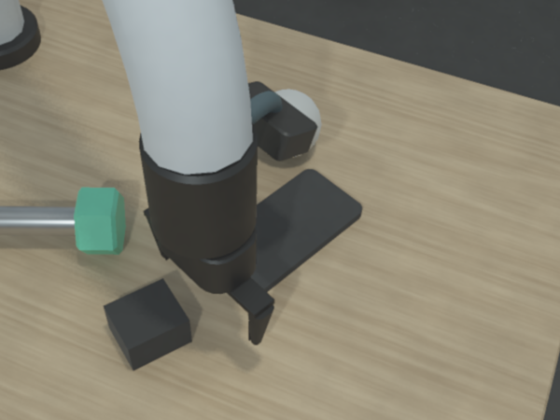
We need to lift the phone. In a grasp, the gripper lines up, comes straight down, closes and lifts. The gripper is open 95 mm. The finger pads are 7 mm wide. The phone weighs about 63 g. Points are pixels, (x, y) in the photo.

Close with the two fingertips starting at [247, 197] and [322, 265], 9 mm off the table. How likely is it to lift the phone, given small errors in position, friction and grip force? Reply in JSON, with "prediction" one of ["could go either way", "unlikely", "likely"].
{"prediction": "could go either way"}
